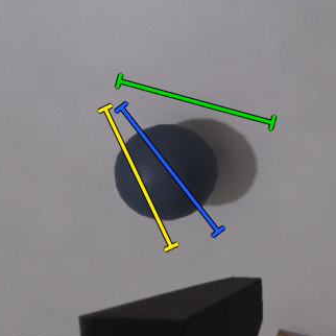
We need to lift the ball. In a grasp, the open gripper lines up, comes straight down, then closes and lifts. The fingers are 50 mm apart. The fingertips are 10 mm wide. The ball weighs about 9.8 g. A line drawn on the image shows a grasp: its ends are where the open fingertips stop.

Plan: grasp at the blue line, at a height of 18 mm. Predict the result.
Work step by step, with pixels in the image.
Open fingertips: [121, 107] and [218, 231]
Way in: clear.
The fingers overlap it by 13 mm from their tips.
Width at the pads: 30 mm
Once gripped, the pads press on it about 10° from head-on.
Weight: about 9.8 g
Center of mass: [167, 172], 3 mm horizontally from the middle of where it's gripped
The pads can hold that.
Answer: It's held firmly, and lifts cleanly.
